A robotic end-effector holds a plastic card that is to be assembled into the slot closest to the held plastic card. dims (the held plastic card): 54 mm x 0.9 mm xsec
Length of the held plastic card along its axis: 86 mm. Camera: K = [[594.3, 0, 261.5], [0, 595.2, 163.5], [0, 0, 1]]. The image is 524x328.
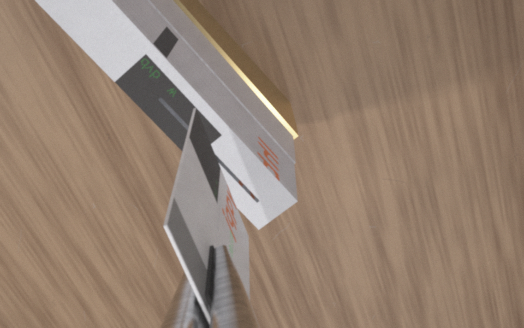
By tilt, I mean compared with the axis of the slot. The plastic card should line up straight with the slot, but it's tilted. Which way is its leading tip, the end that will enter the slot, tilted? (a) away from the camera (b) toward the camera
a
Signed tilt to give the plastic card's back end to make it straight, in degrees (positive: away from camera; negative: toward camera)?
+3°
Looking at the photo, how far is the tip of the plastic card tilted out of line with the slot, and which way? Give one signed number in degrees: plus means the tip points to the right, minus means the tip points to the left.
-2°
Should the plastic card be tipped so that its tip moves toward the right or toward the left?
Its tip should move toward the right.
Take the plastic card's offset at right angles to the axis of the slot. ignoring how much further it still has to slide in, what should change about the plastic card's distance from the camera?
make it closer
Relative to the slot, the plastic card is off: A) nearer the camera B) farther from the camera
B
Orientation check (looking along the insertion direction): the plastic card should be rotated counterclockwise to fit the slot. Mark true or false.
True
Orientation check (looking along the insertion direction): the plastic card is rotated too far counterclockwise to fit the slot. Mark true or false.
False
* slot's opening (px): (210, 152)
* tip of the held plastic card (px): (222, 175)
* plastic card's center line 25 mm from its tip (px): (220, 205)
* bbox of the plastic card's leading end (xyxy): [195, 111, 247, 233]
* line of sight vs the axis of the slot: 24°
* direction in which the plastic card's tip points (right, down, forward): [-0.03, -0.38, 0.92]
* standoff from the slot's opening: 8 mm
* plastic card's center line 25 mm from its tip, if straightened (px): (216, 208)
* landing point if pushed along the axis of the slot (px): (223, 166)
